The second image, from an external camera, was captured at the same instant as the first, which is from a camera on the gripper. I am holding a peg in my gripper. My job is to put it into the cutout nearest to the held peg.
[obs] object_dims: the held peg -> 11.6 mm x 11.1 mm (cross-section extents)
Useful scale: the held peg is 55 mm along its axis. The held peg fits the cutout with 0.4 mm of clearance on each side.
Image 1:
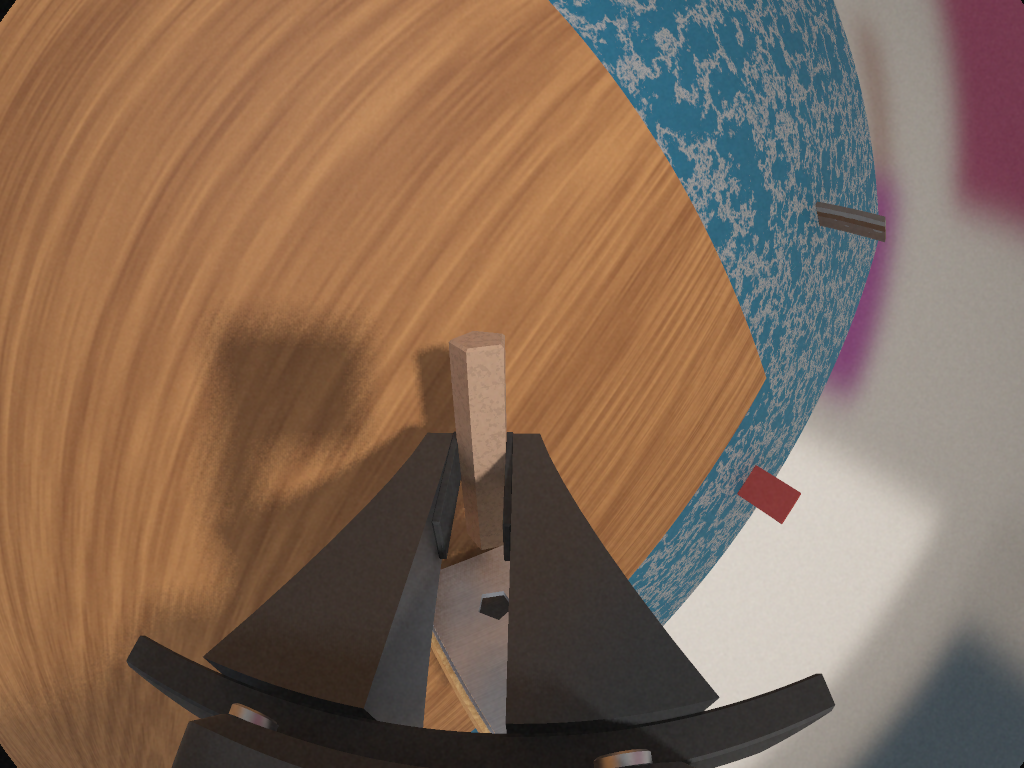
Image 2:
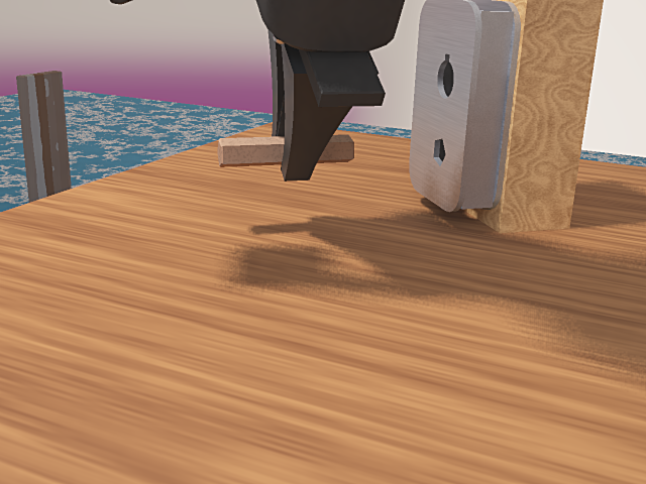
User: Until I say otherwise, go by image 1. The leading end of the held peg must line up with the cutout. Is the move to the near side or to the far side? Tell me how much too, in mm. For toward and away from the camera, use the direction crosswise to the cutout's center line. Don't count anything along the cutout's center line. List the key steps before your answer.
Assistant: Image 1: leading end at (490, 535), cutout at (495, 604)
Image 2: leading end at (350, 148), cutout at (439, 151)
Let g be the gap along the axis, d the offset away from image 1's camera, and s the offset to the right in image 1
s ≈ 0.0 mm
In image 1 it looks 19.1 mm out along the axis: 0.53 g + 0.85 d = 19.1
In image 2 it looks 36.6 mm out along the axis: 0.9 g + 0.26 d + 0.34 s = 36.6
Solving: g = 41.7 mm, d = -3.5 mm
Answer: Far side, 3.5 mm
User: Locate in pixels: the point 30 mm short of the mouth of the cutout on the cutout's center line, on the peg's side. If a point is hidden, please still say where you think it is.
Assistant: (491, 552)
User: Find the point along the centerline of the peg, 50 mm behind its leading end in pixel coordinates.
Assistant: (480, 364)
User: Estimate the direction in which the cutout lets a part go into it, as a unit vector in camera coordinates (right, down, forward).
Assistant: [0.00, 0.90, 0.44]
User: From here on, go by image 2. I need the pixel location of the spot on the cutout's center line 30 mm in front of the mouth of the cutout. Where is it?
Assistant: (375, 154)
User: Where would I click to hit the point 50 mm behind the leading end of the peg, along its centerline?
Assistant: (233, 153)
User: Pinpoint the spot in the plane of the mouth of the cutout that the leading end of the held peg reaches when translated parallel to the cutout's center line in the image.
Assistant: (441, 145)
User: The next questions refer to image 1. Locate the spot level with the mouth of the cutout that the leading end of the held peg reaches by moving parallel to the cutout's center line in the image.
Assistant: (496, 612)
